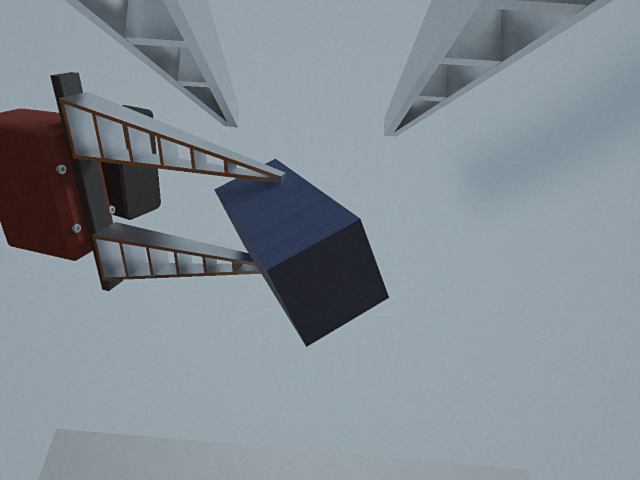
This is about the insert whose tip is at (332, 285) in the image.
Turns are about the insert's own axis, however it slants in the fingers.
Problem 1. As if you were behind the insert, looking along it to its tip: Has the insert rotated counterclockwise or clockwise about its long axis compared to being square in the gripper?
Clockwise
